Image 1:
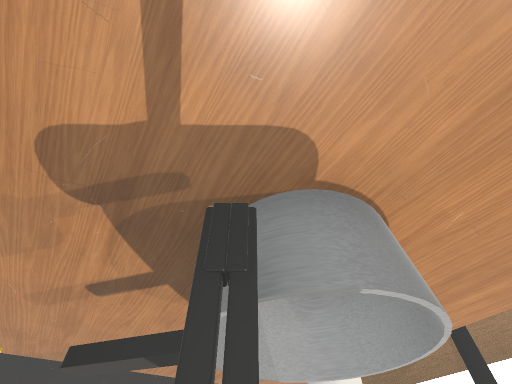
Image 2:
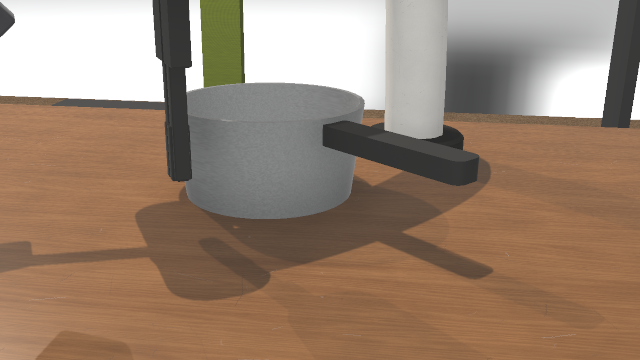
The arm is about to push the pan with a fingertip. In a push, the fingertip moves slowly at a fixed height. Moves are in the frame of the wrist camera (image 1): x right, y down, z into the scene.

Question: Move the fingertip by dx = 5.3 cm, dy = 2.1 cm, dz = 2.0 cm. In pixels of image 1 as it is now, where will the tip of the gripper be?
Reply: (330, 247)

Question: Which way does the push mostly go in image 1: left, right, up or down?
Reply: right

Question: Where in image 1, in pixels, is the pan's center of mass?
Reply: (296, 283)

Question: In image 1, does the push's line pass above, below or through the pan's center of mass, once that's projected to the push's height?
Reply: Above it

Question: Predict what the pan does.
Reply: It slides, and turns clockwise by about 25° (seen from above).

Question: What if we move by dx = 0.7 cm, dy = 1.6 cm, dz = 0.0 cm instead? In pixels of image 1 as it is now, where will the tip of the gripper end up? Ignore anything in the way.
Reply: (245, 244)

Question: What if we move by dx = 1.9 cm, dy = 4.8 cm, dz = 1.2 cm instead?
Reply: (270, 300)

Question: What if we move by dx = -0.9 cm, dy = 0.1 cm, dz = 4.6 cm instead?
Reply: (224, 207)

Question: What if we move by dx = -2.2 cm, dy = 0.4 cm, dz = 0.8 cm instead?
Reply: (190, 218)

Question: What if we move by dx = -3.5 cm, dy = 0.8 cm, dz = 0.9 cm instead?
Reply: (165, 225)

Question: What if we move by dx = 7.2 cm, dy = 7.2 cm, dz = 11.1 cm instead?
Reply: (324, 283)
